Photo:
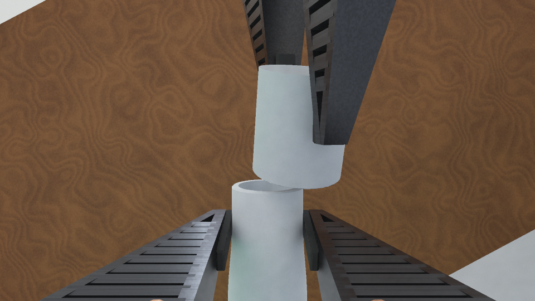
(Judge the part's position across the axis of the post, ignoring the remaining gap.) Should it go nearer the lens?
No
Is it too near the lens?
Yes
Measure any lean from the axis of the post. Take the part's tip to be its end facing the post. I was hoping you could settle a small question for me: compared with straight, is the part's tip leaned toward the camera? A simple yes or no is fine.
No
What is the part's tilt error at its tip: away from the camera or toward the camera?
The tip is off by 13° away from the camera.
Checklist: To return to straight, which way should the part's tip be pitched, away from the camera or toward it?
The tip should be pitched 13° toward the camera.
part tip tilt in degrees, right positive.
-4
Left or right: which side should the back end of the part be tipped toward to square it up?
Left
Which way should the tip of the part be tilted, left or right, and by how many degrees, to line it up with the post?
Right, 4 degrees
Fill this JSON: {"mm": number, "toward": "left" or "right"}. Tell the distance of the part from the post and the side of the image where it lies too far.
{"mm": 9.2, "toward": "right"}
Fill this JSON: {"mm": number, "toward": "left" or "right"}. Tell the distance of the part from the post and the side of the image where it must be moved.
{"mm": 9.2, "toward": "left"}
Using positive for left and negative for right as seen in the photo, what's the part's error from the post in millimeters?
-9.2 mm
